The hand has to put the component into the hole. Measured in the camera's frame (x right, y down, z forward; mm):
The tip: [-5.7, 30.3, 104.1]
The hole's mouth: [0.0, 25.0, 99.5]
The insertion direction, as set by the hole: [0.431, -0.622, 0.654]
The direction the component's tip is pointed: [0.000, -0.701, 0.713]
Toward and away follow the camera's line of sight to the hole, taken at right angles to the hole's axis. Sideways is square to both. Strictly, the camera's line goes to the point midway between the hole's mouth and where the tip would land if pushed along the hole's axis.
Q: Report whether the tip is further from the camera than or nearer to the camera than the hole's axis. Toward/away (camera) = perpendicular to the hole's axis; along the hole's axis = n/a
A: further
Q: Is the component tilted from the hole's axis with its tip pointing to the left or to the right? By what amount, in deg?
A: 25 degrees left
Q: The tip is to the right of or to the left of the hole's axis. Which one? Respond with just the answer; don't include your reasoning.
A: left
